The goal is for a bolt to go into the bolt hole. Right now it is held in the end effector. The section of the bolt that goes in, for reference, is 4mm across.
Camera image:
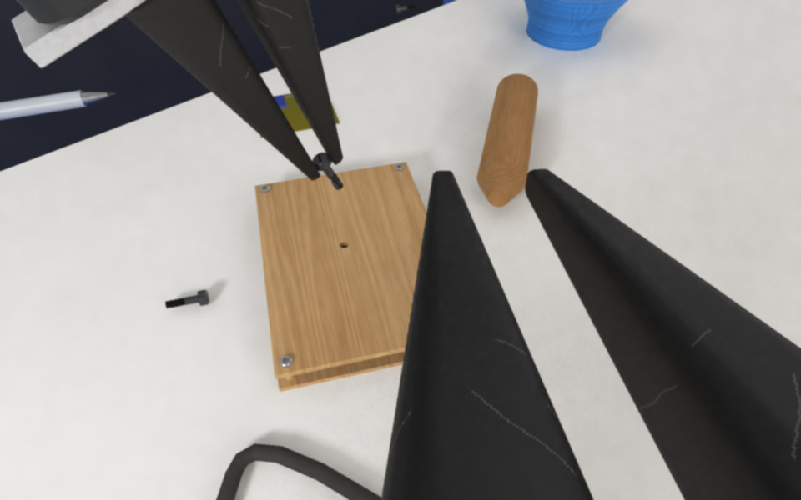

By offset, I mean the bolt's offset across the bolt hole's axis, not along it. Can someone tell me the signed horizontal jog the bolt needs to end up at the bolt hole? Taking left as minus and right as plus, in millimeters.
-1.1 mm

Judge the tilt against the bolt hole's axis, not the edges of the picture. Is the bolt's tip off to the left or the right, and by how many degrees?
The right, 21°

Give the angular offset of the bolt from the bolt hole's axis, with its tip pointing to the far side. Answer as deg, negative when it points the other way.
4

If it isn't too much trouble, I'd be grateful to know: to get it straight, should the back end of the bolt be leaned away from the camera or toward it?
Away
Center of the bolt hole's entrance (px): (344, 244)
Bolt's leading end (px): (339, 186)
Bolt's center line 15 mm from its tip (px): (324, 164)
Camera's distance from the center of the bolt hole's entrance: 27.4 cm
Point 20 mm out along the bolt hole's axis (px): (340, 216)
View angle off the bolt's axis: 49°
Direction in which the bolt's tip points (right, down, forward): [0.35, 0.54, 0.77]
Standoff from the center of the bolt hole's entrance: 38.6 mm
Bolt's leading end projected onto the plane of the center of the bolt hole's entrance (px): (346, 244)
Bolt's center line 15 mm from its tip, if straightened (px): (336, 160)
